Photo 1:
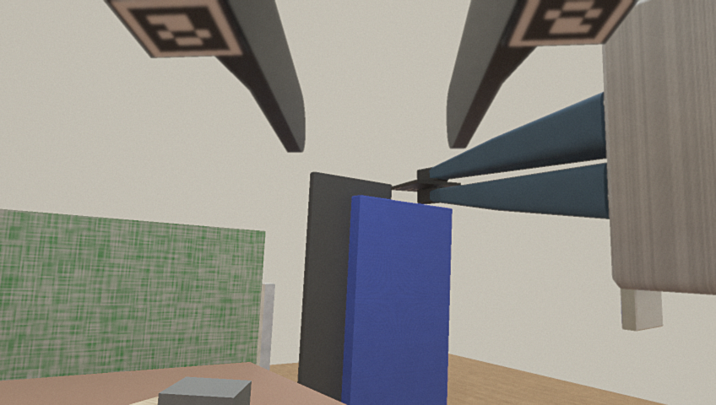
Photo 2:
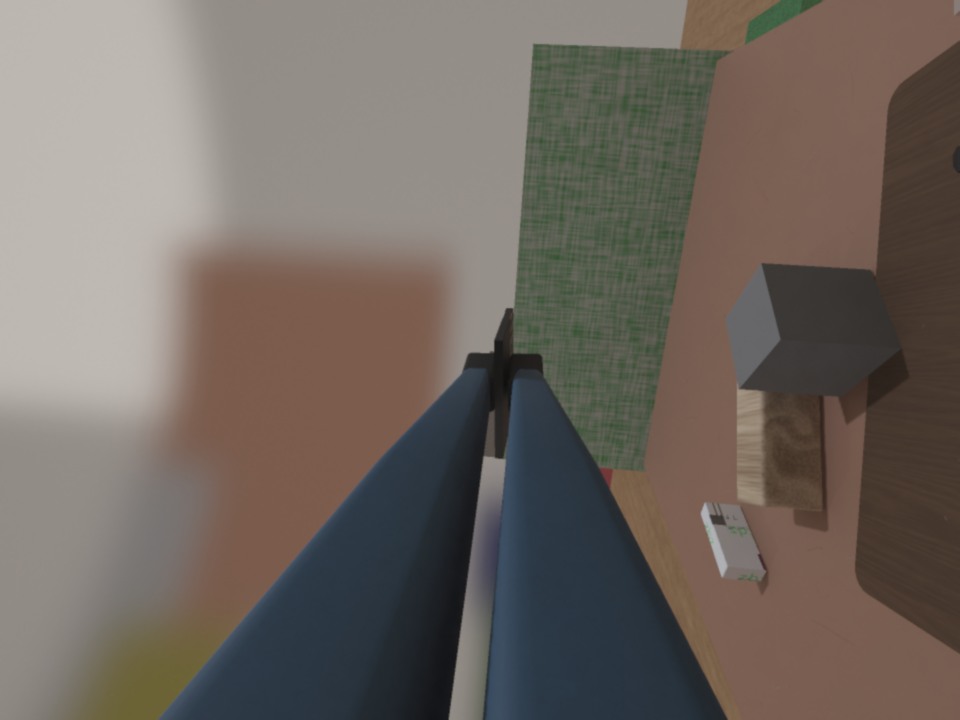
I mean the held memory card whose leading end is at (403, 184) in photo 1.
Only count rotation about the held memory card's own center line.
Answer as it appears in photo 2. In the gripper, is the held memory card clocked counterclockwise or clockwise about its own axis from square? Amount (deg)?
Clockwise, 4°
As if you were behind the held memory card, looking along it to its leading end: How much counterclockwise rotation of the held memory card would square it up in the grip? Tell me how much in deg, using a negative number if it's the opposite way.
+4
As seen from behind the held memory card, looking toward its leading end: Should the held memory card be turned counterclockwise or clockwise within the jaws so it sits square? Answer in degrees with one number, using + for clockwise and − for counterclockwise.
-4
